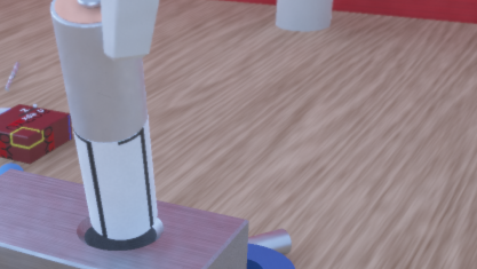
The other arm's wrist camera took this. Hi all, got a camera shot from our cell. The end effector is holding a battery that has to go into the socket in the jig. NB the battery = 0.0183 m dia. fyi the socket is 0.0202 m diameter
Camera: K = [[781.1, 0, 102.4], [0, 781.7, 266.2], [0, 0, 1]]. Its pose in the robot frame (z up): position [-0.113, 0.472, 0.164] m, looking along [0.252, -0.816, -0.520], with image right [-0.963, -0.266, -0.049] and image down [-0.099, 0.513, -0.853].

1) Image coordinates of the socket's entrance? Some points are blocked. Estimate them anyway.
[120, 228]
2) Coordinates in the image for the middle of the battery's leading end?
[123, 216]
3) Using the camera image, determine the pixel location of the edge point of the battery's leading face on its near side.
[125, 240]
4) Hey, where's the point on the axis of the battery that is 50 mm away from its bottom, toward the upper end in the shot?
[101, 61]
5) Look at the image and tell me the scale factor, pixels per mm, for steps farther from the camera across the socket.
1.7
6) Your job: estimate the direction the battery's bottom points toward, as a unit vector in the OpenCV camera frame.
[0.12, 0.65, 0.75]
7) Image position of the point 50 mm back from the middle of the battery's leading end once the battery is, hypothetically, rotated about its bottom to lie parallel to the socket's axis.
[116, 31]
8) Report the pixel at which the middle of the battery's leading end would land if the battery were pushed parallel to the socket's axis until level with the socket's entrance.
[124, 230]
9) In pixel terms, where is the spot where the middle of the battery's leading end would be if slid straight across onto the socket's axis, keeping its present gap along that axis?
[119, 214]
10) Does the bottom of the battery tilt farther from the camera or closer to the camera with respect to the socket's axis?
Farther
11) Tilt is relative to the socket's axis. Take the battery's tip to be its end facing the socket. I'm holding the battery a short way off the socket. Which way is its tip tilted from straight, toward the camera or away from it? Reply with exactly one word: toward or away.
away
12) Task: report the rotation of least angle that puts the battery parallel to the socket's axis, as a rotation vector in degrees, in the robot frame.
[18, 1, 0]
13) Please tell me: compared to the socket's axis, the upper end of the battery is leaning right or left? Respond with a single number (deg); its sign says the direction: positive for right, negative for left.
-4
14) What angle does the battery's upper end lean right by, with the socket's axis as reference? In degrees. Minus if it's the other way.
-4
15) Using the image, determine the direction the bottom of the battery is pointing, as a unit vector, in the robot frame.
[0.01, -0.31, -0.95]
